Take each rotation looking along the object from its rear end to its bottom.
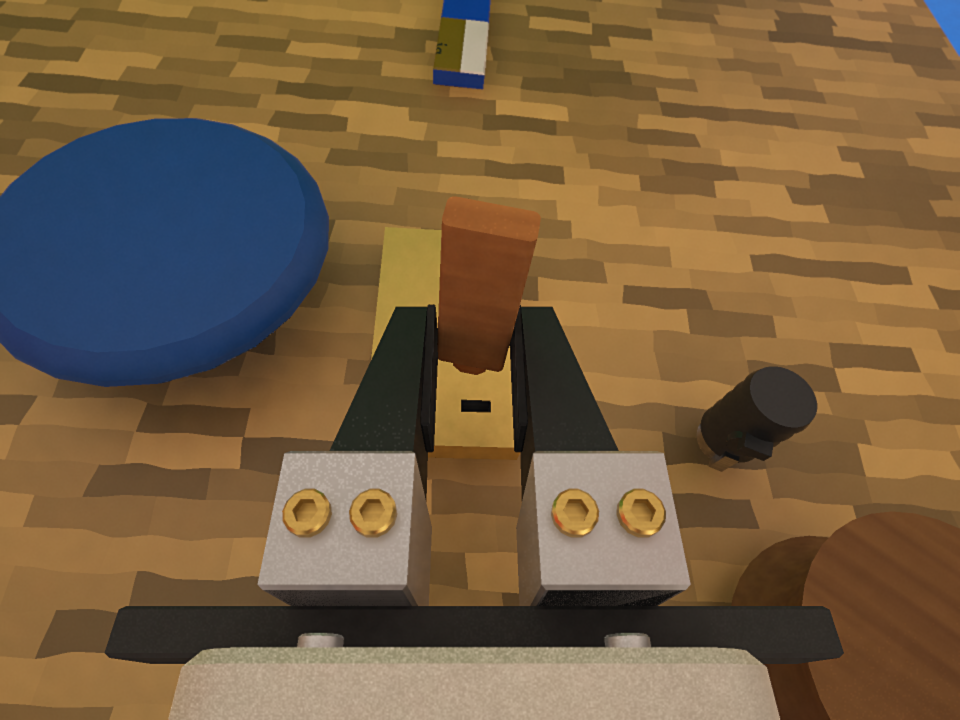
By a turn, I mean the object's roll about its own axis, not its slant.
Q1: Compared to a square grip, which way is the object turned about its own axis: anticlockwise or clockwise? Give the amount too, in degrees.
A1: Clockwise, 10.2 deg

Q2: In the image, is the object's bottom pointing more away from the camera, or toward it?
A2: Away
